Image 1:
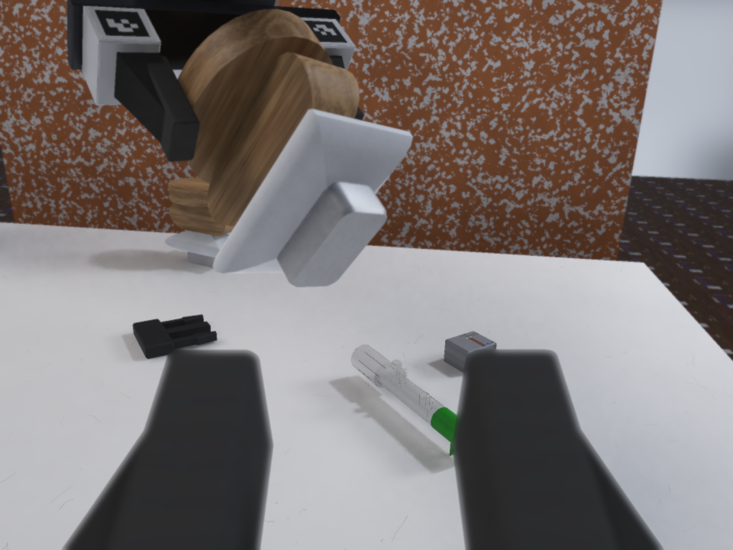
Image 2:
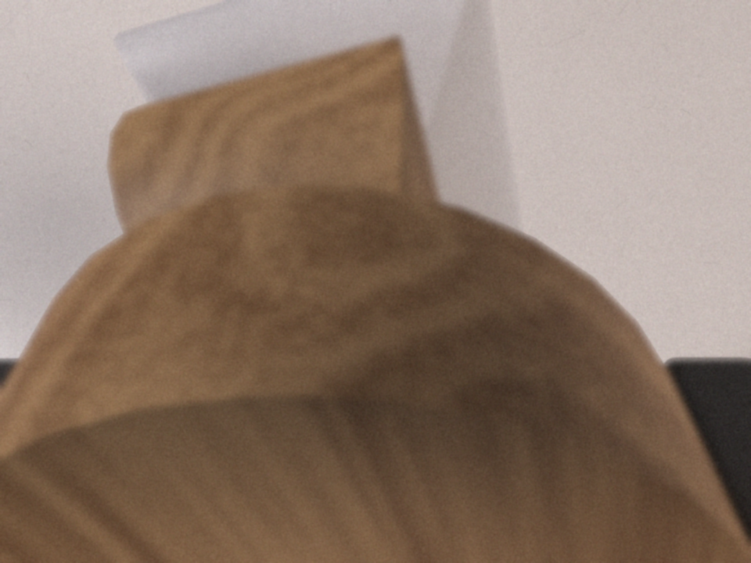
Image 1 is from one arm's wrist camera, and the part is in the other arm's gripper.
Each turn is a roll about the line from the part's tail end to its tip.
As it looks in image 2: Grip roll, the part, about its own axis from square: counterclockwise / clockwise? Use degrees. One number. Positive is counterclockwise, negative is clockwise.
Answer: 15
